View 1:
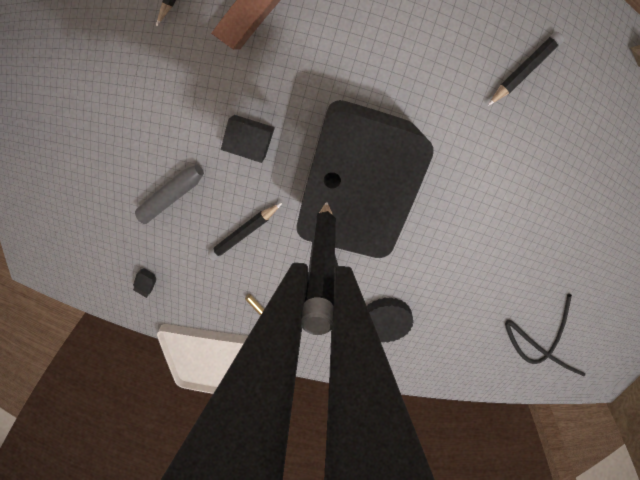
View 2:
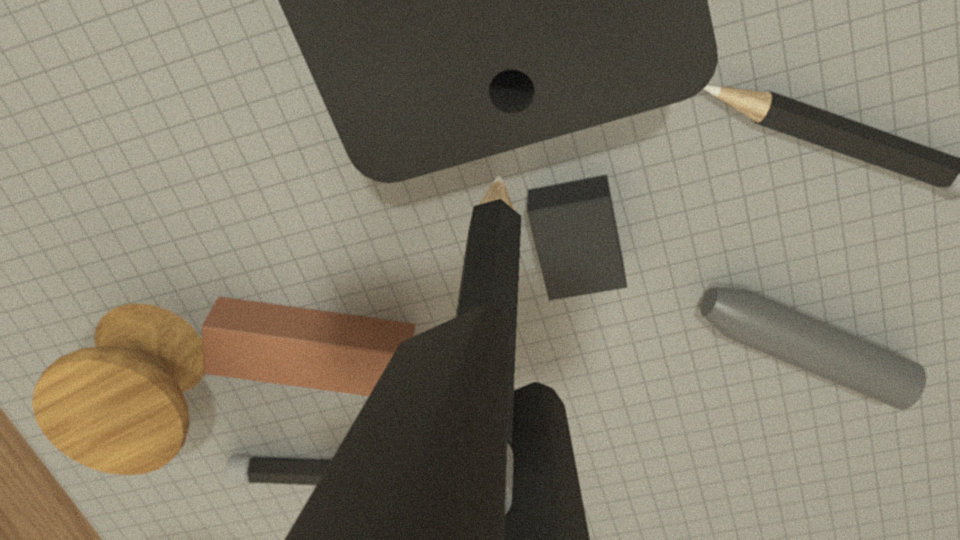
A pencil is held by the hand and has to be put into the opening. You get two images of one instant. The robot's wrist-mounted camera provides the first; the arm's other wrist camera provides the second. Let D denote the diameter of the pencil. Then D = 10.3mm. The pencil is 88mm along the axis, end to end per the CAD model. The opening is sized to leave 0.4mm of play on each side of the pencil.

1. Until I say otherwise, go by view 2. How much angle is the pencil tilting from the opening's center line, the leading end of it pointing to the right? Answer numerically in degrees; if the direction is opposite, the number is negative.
0

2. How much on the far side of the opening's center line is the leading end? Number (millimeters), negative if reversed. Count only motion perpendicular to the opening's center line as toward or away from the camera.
3.6

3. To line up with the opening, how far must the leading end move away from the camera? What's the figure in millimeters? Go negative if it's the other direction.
-3.6

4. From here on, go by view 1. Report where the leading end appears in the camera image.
(326, 203)

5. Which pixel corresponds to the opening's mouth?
(332, 180)

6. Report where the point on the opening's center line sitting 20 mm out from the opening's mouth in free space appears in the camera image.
(331, 193)

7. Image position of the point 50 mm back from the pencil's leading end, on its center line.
(322, 257)

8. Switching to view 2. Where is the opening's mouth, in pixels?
(511, 91)

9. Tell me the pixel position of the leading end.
(499, 178)

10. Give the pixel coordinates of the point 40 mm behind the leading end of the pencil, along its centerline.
(488, 285)

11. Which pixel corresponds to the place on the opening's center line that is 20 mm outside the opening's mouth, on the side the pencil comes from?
(508, 124)

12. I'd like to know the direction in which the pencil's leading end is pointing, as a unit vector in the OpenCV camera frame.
[0.06, -0.52, 0.85]

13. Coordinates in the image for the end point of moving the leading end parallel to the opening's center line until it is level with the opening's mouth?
(506, 105)

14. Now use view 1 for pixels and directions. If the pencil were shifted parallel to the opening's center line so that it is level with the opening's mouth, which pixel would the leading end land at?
(328, 176)
